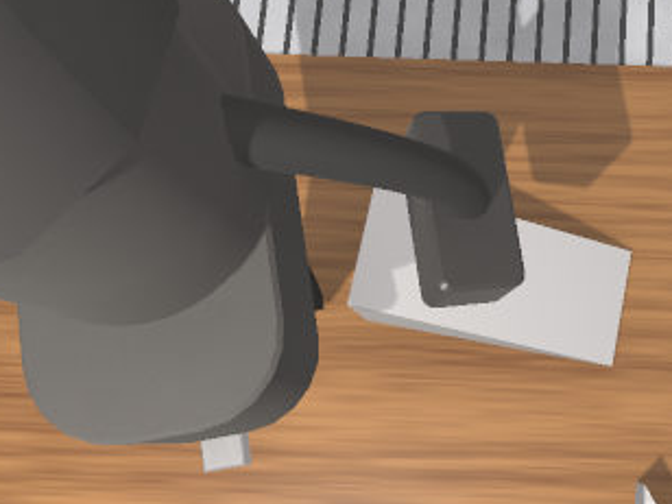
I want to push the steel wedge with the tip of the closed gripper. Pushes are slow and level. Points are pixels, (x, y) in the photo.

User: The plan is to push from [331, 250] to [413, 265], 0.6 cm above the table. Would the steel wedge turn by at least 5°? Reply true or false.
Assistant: false
